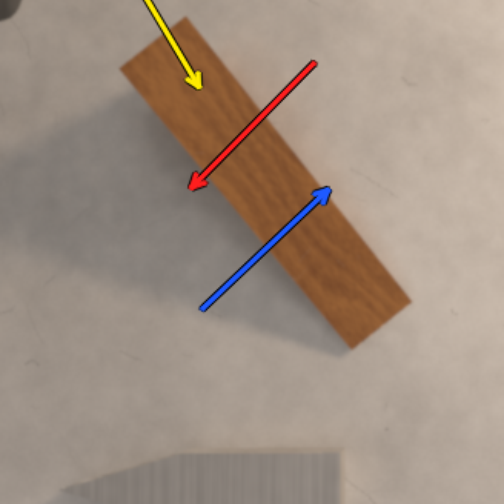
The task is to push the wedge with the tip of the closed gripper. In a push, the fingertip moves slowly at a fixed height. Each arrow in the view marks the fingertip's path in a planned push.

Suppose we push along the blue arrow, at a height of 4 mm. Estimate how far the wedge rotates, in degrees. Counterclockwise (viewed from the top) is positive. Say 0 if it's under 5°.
39
